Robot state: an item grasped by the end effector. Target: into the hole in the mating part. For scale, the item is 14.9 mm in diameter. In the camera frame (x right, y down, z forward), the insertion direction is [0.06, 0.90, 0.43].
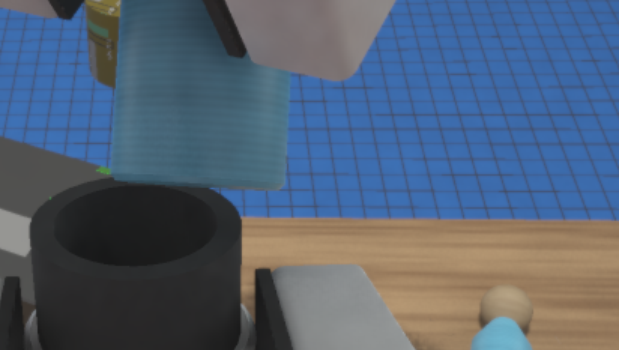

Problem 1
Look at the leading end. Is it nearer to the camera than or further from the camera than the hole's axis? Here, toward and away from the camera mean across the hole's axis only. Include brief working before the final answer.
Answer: Leading end at (196, 185), hole at (134, 222)
Gap along the axis ≈ 5.9 mm
Pushed straight in, it lands at (197, 244)
Its miss has a component of 23.0 px nearer to the camera
Scale that way ≈ 5.56 px/mm
Offset = 23.0 / 5.56 = 4.1 mm
So: Nearer
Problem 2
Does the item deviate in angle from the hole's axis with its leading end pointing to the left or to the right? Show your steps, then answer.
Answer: Leading end at (196, 185)
10 mm back along its center line: (203, 69)
If it were straight, that would be at (195, 76)
The difference has a component of 9.9 px to the right
At about 11.99 px/mm, that's 9.9 / 11.99 = 0.8 mm
Its rear end leans asin(0.8 / 10) = 5° that way, so its leading end points to the left
So: Left
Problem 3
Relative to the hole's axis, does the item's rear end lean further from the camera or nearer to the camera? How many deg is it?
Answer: Further, 29°
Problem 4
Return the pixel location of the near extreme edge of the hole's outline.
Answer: (133, 266)
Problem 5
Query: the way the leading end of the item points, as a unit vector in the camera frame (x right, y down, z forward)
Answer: [-0.06, 1.00, -0.05]
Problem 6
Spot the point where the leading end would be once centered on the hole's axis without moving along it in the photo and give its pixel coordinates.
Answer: (132, 165)
